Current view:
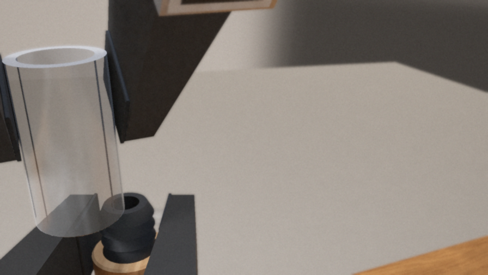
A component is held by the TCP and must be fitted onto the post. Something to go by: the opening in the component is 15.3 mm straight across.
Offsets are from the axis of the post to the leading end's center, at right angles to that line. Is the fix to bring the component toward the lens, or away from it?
Away from the lens, 10 mm.
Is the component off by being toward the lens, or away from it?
Toward the lens, 10 mm.
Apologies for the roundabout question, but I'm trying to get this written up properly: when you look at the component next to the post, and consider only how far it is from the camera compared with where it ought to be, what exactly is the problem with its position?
It's too close to the camera
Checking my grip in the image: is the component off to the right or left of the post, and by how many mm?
Left, 11 mm
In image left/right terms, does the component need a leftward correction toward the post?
No
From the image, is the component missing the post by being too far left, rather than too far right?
Yes
